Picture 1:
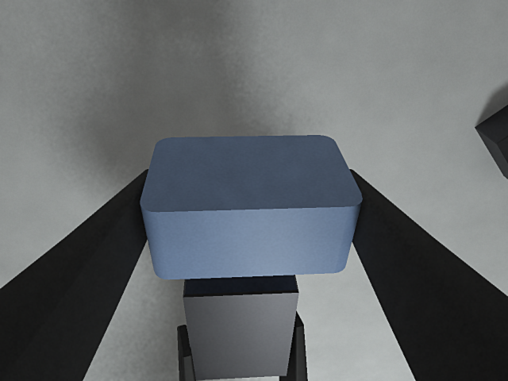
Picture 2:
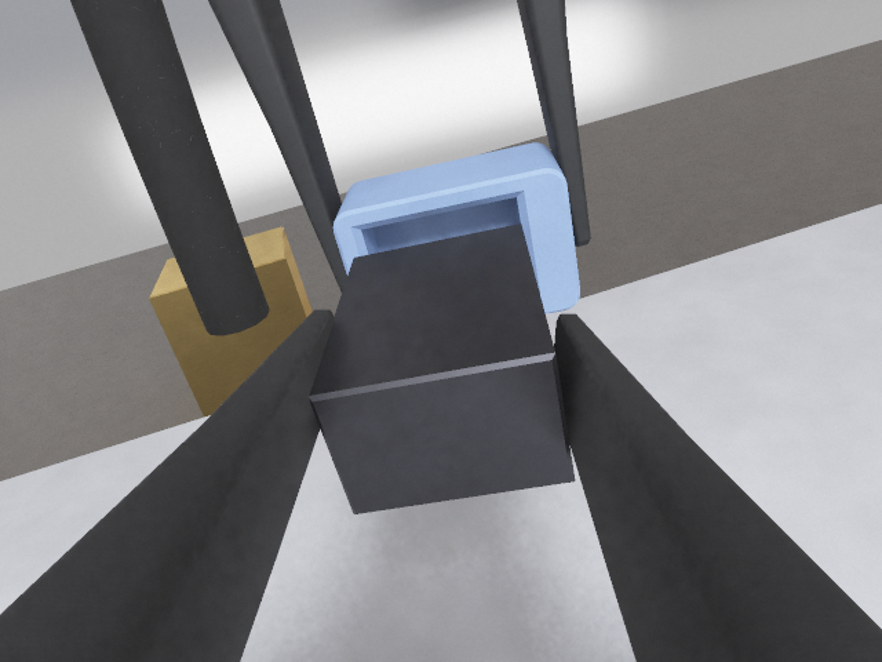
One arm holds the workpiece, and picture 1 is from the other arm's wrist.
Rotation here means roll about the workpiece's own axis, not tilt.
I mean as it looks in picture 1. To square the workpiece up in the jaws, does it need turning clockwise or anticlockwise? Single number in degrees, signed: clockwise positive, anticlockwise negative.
-13

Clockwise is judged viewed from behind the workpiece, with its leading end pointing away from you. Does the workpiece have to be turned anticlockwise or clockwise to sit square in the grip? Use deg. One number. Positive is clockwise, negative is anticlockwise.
13

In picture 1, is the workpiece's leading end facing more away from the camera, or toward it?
Toward
